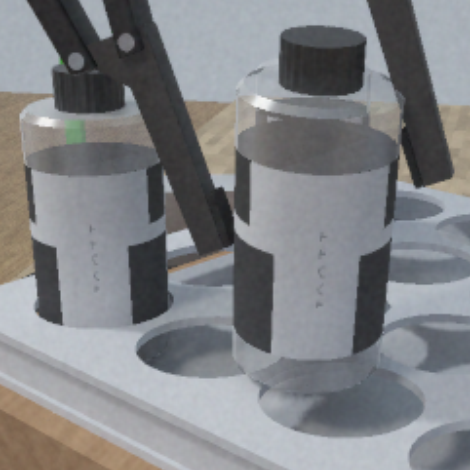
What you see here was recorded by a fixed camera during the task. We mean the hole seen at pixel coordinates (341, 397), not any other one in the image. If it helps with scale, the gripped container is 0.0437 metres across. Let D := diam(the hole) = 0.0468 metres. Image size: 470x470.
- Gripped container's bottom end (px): (306, 358)
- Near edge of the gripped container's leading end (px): (304, 393)
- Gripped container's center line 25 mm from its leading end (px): (310, 282)
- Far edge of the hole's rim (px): (341, 362)
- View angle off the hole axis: 63 degrees
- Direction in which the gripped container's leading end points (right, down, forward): [-0.04, 0.85, 0.52]
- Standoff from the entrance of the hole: 2 mm
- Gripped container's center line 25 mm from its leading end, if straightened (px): (307, 278)
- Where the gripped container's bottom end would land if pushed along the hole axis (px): (306, 365)
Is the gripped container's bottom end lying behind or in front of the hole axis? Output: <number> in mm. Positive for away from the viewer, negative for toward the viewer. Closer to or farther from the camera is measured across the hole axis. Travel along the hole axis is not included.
21
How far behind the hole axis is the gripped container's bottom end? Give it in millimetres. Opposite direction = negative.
21
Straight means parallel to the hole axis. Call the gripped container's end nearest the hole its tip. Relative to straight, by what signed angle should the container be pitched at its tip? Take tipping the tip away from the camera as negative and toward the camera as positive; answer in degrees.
+6°
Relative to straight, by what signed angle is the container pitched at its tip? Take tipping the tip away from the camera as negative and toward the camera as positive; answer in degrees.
-6°
